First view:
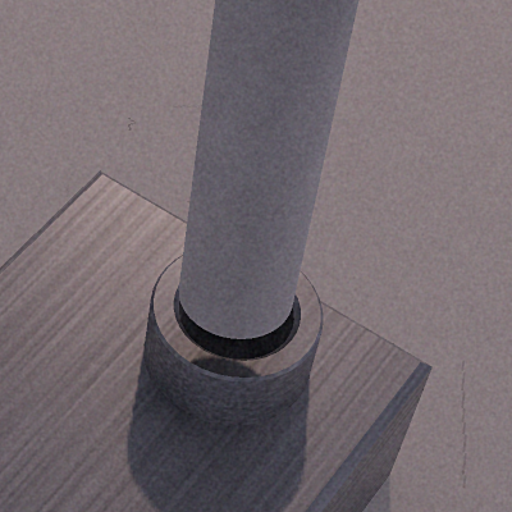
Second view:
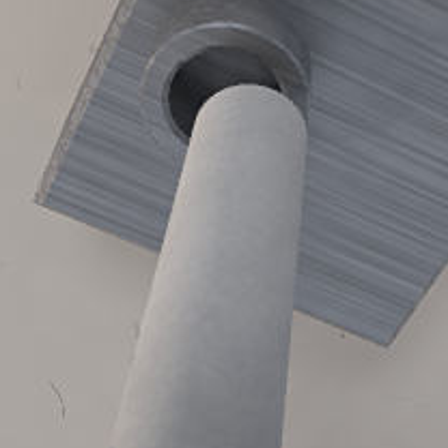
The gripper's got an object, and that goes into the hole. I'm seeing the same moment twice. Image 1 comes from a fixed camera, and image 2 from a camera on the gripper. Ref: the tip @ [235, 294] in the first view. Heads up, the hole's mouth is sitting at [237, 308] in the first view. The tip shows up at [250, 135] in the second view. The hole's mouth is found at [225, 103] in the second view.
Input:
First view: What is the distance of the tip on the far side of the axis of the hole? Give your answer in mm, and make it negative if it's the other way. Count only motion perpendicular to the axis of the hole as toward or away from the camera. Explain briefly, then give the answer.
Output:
The first view: tip at [235, 294], hole at [237, 308]
The second view: tip at [250, 135], hole at [225, 103]
Let g be the gap along the axis, d the offset away from the first view's camera, and s the offset to the right in the first view
s ≈ -0.5 mm
In the first view it looks 1.7 mm out along the axis: 0.62 g + 0.79 d = 1.7
In the second view it looks 3.8 mm across the axis (right is positive): -0.99 d - 0.12 s = 3.8
Solving: g = 7.6 mm, d = -3.8 mm
Answer: -3.8

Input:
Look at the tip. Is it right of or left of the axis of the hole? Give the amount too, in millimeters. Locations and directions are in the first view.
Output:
Left, 0.5 mm

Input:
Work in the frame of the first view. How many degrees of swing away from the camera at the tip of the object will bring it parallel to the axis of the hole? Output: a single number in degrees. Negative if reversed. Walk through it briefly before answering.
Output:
If it were straight, the object would be seen about 39° from end-on
It's seen about 41° from end-on
Its tail end leans 41 - 39 = 2° away from the camera, so its tip points toward the camera
Answer: 2

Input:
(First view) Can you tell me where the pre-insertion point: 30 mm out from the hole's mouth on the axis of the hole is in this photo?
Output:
[270, 149]

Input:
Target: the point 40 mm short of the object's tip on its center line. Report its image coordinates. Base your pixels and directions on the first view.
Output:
[278, 47]

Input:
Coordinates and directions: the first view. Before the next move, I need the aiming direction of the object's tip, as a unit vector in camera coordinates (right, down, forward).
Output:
[-0.04, 0.62, 0.79]

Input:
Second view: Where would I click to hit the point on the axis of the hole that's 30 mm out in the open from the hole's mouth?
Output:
[207, 225]

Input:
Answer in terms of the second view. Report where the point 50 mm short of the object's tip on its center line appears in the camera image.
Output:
[203, 407]

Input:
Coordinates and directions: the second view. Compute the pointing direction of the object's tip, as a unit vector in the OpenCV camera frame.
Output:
[0.04, -0.54, 0.84]

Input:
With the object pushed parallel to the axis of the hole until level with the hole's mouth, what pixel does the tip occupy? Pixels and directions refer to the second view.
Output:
[253, 108]

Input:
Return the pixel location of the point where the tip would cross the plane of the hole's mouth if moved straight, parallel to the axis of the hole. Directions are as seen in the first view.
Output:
[228, 330]

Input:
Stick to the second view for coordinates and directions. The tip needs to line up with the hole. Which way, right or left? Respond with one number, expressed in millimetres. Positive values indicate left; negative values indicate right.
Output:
3.7

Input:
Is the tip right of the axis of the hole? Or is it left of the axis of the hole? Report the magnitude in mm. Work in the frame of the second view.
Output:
Right, 3.7 mm
